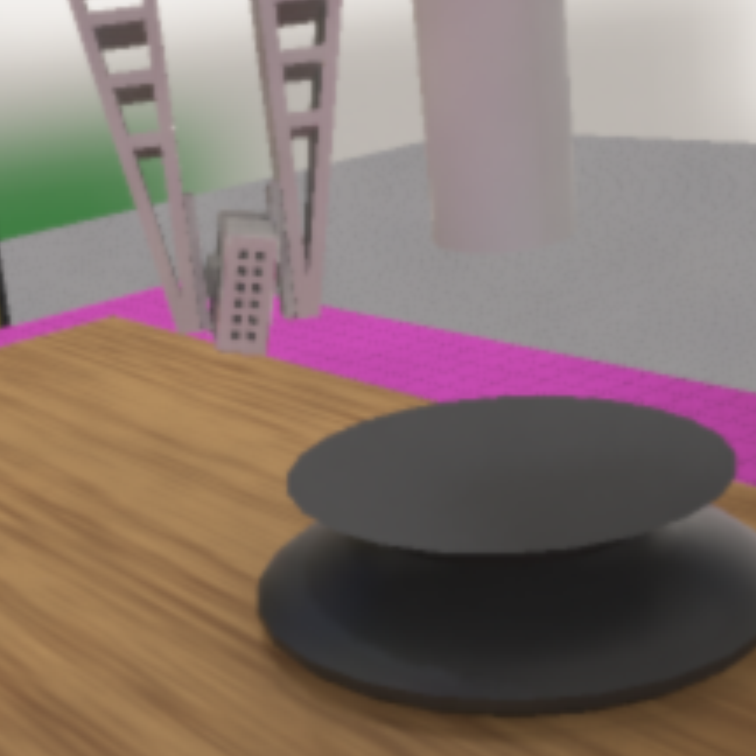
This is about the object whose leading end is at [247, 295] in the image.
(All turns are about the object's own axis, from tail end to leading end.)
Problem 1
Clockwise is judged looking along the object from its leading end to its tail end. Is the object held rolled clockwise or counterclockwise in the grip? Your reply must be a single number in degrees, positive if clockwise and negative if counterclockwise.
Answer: 13
